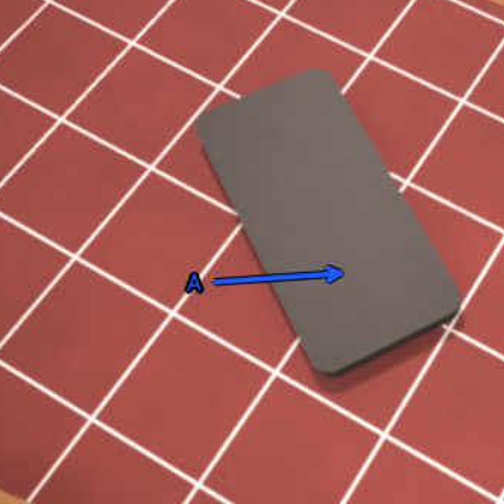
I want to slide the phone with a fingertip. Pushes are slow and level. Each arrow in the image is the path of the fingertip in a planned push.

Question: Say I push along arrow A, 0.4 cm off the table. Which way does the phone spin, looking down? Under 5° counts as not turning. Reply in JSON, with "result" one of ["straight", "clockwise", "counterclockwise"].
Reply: {"result": "counterclockwise"}
